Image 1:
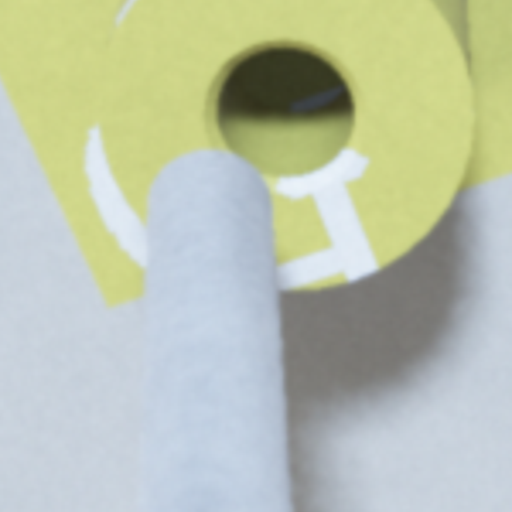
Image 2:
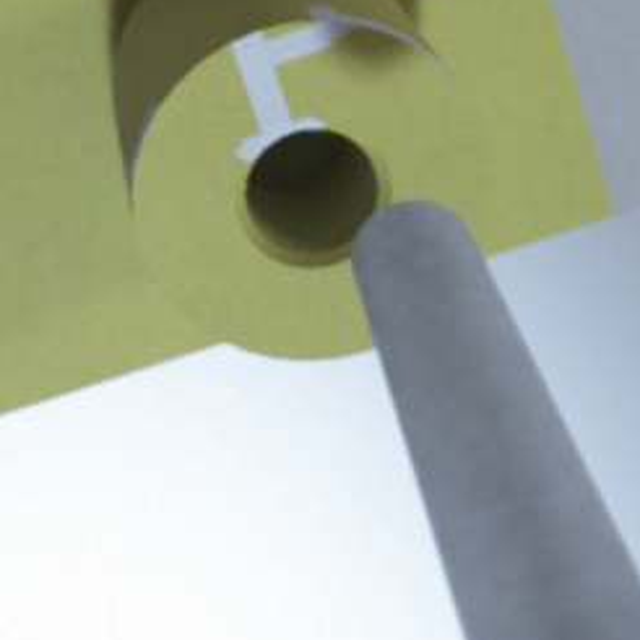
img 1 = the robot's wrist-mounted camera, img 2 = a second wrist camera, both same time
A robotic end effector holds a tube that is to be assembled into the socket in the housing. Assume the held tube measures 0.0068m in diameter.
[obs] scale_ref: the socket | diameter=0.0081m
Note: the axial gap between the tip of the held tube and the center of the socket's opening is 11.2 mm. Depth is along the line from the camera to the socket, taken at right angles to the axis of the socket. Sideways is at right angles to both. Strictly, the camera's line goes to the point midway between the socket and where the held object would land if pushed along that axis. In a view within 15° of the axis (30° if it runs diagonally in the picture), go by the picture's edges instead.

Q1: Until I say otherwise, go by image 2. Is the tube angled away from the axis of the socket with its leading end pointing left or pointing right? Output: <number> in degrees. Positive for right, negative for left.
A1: 3
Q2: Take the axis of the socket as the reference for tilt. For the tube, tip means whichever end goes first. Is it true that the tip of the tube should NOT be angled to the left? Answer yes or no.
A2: no
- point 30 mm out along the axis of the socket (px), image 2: (420, 435)
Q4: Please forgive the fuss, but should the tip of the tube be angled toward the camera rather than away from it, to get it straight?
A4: Yes
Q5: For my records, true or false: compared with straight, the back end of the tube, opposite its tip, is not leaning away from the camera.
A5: True
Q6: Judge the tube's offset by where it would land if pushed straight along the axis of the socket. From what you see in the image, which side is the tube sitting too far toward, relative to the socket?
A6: The right
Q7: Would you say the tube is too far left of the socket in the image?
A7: No
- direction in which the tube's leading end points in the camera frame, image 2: [0.07, -0.23, 0.97]
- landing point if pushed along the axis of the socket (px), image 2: (374, 185)
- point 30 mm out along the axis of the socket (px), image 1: (259, 355)
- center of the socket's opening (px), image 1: (285, 118)
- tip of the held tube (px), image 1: (210, 207)
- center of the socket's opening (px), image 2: (313, 195)
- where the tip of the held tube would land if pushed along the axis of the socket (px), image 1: (223, 128)
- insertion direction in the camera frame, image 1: [0.00, -0.55, 0.84]
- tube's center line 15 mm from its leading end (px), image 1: (212, 340)
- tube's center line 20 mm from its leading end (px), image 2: (477, 420)
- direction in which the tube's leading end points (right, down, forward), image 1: [-0.07, -0.57, 0.82]
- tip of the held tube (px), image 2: (413, 258)
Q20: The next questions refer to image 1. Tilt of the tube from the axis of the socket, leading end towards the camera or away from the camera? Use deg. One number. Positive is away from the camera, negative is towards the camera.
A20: -1
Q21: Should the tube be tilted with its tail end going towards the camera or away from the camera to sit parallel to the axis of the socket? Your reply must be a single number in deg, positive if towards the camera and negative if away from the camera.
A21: 1
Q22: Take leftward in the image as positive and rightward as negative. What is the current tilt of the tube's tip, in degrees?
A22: 4°
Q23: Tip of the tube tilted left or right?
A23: Left
